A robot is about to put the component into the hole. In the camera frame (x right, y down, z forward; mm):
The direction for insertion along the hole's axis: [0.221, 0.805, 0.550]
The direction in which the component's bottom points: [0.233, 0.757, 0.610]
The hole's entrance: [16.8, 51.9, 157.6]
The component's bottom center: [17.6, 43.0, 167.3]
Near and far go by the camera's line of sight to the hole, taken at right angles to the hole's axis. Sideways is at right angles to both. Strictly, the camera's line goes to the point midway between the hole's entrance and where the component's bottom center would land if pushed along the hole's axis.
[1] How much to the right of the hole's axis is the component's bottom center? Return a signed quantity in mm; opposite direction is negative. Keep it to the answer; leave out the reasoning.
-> 2.6

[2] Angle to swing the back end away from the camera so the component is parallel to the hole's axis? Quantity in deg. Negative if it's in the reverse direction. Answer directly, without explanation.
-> 4

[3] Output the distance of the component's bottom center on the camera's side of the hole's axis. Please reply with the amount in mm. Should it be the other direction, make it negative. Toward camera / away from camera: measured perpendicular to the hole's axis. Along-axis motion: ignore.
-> -12.8

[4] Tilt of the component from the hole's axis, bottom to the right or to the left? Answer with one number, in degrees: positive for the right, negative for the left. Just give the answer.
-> 1
